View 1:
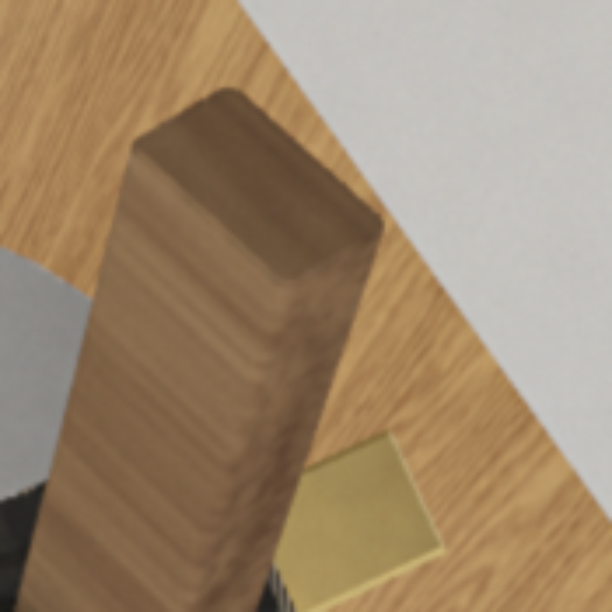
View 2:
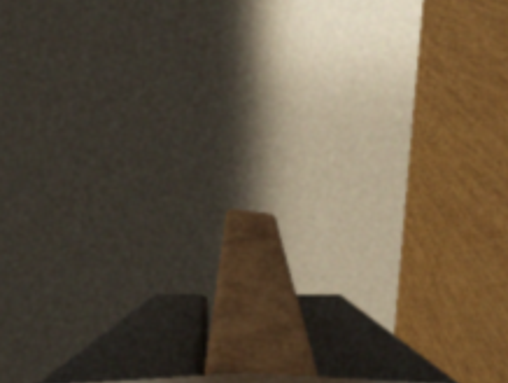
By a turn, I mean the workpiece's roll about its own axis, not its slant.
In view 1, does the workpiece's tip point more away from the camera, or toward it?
Toward

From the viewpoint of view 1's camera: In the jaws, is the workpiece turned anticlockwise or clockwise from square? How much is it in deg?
Anticlockwise, 8°

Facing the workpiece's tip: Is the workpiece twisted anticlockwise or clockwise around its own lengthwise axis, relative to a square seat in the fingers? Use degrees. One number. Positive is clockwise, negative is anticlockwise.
-8

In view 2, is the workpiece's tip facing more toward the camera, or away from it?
Away

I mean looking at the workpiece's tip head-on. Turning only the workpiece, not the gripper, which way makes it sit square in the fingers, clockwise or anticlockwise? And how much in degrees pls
Clockwise, 8°

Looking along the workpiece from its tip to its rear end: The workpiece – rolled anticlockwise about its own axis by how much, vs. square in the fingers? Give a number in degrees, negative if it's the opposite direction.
8
